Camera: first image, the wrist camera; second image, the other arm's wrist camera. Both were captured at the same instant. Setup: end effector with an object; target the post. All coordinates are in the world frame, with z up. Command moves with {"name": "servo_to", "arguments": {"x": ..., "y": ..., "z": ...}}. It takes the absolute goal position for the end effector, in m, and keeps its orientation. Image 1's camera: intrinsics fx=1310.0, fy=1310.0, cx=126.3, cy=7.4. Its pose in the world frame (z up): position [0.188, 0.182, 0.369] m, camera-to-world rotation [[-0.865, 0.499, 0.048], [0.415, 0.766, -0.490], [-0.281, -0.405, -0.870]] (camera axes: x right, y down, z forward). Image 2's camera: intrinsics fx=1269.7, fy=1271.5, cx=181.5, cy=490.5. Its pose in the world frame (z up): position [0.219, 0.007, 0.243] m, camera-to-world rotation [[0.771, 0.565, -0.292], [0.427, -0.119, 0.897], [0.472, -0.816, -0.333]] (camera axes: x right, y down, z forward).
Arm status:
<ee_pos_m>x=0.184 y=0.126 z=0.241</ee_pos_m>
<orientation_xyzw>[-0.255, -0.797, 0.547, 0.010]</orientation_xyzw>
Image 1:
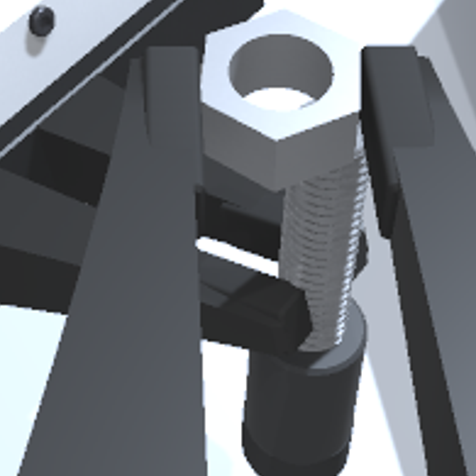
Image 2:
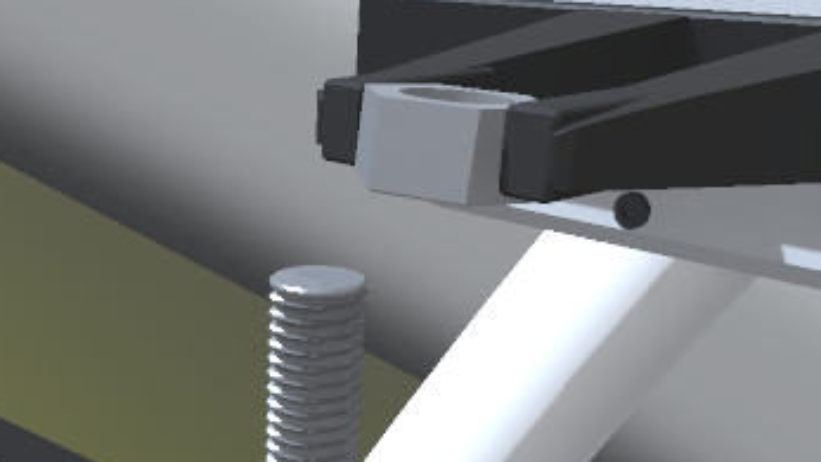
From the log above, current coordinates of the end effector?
x=0.184 y=0.126 z=0.241
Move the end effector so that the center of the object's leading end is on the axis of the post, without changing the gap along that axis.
{"name": "servo_to", "arguments": {"x": 0.175, "y": 0.122, "z": 0.235}}
